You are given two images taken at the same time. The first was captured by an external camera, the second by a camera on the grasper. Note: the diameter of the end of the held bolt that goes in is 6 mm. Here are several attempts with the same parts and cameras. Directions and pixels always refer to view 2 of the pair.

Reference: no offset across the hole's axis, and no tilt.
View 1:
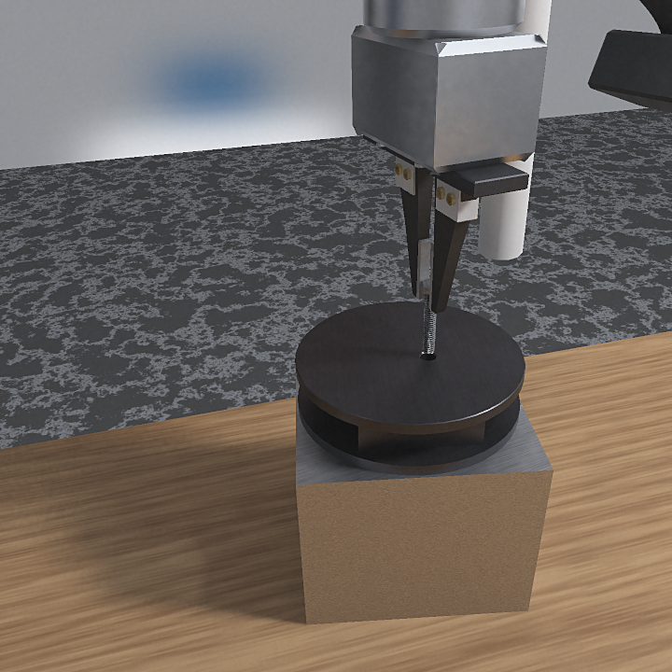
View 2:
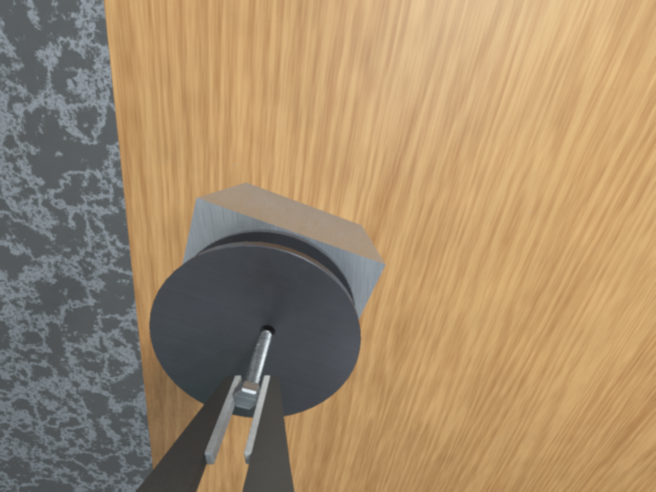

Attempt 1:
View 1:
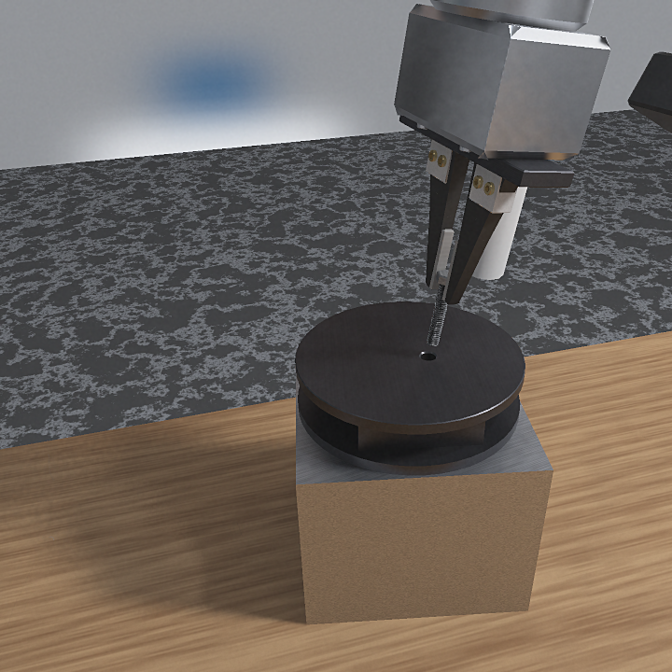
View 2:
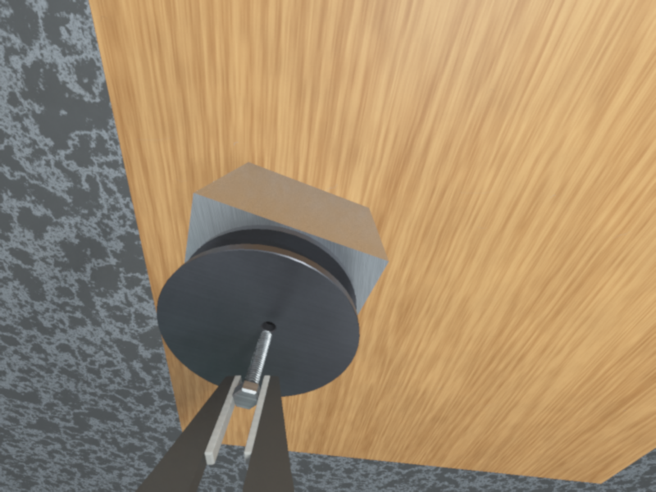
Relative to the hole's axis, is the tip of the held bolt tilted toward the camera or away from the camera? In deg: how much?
9° away
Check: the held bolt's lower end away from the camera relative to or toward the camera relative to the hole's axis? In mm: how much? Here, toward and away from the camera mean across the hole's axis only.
1.7 mm toward
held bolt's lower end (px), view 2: (266, 335)

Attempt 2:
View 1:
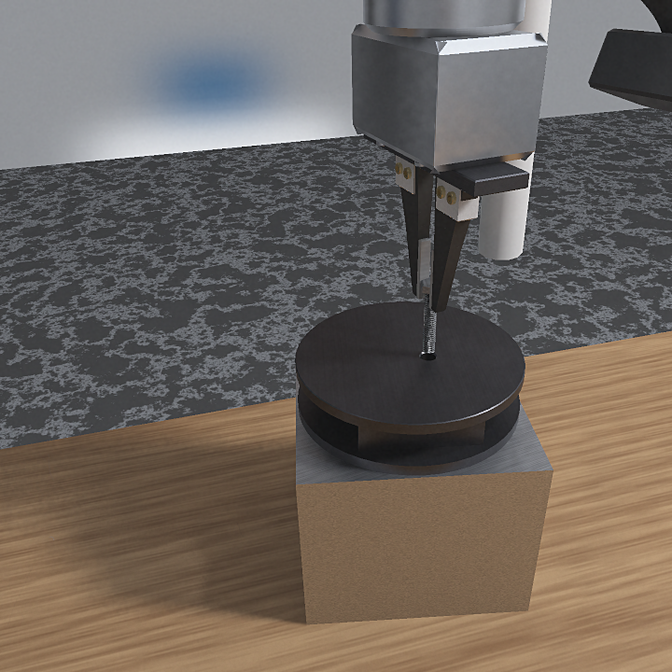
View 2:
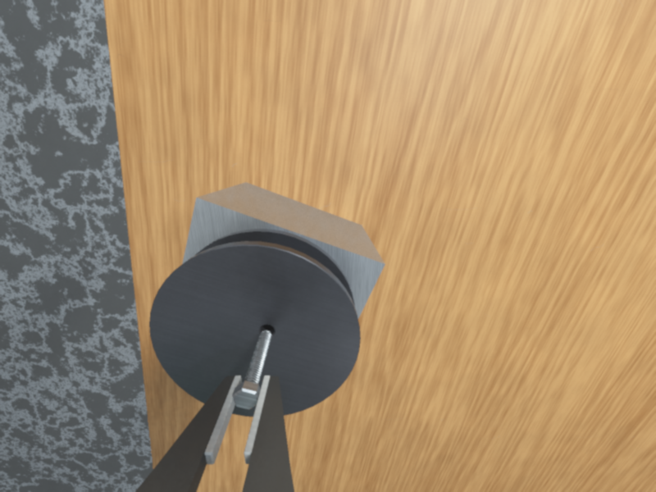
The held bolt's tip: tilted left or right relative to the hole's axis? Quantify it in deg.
0°
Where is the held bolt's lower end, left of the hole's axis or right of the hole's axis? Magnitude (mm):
0.2 mm right
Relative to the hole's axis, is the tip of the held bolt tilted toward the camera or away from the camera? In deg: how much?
0°
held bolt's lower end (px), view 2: (266, 335)
